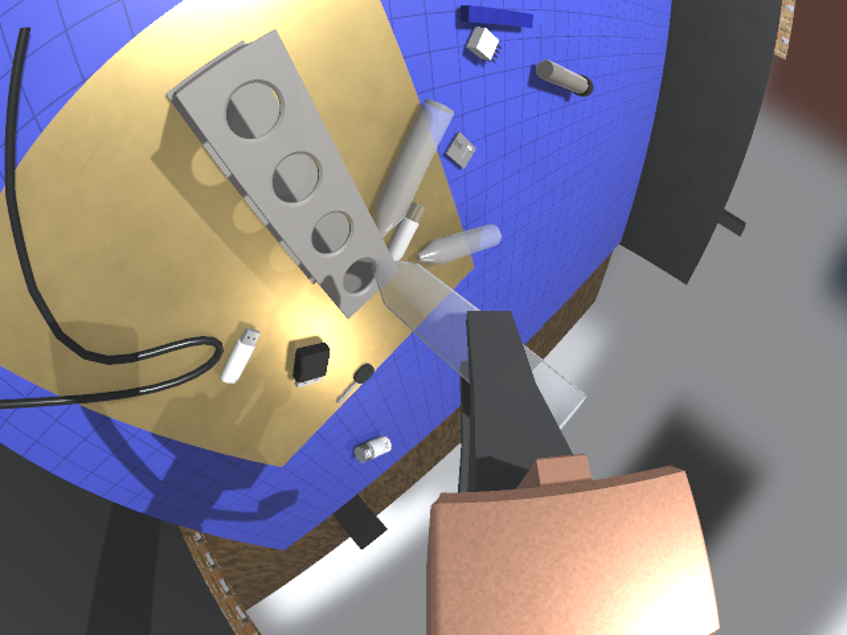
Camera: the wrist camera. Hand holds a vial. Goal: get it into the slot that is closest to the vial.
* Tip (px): (376, 263)
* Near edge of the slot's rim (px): (318, 223)
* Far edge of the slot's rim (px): (346, 244)
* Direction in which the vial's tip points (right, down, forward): [-0.65, -0.56, 0.51]
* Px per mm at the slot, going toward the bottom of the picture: 1.8
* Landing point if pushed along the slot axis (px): (336, 234)
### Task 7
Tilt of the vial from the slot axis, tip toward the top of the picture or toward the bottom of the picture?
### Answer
Up
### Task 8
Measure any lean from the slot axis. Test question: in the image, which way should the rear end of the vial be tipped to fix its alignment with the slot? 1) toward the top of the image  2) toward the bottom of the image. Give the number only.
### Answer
1
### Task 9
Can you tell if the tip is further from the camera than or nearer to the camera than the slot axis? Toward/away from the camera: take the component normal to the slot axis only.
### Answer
Further
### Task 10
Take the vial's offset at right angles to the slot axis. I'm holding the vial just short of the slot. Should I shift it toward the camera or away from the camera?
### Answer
I should shift it toward the camera.
